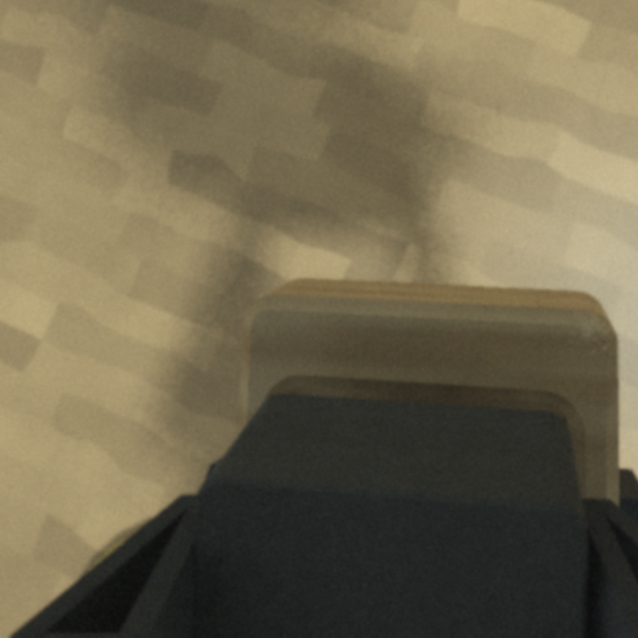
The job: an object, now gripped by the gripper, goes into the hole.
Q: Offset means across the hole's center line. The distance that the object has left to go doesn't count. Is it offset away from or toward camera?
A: Toward

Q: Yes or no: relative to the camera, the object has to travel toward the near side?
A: No

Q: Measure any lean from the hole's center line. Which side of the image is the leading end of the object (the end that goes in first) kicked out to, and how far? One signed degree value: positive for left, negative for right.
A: 2°

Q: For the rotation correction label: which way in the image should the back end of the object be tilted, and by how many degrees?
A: Left, 2°

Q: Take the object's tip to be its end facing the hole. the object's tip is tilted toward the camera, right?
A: yes

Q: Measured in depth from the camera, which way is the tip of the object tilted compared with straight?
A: Toward the camera

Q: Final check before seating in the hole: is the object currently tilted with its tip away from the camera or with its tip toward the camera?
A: It is tilted with its tip 6° toward the camera.
